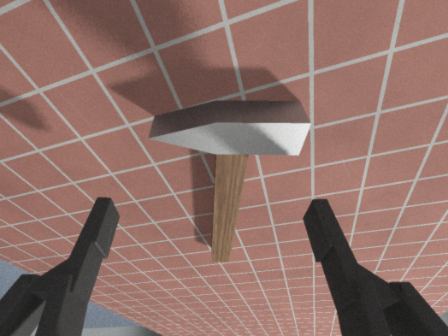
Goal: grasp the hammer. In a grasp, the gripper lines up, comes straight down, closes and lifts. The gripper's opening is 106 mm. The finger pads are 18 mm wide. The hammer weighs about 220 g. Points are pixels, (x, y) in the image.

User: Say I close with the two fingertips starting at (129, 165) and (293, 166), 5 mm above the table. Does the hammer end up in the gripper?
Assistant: Yes.
